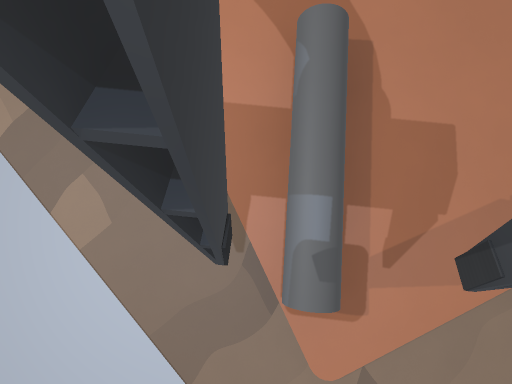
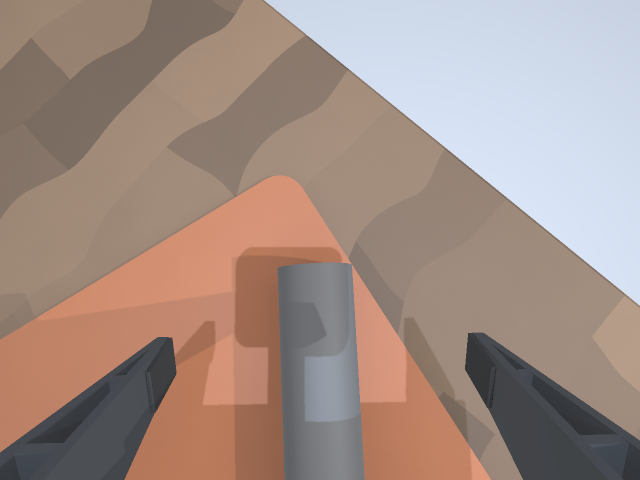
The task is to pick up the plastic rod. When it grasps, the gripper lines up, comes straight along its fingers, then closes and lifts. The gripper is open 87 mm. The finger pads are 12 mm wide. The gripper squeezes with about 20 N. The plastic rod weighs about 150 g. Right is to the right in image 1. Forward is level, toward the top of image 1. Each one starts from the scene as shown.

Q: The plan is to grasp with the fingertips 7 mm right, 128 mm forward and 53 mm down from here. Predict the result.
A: It slips out of the fingers as they lift.

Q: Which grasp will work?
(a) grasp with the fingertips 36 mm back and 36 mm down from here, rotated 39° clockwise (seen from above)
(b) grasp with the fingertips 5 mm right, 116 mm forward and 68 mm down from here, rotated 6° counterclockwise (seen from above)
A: (b)

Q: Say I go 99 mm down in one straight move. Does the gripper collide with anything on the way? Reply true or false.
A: true

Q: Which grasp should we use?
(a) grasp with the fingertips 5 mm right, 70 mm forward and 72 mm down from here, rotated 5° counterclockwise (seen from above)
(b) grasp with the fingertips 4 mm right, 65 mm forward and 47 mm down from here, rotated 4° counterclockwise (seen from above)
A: (a)

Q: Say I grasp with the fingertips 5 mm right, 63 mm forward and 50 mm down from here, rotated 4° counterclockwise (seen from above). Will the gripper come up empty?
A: Yes.

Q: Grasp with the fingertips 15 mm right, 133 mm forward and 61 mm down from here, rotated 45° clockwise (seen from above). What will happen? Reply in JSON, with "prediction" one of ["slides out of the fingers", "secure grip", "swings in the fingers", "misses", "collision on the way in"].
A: {"prediction": "slides out of the fingers"}
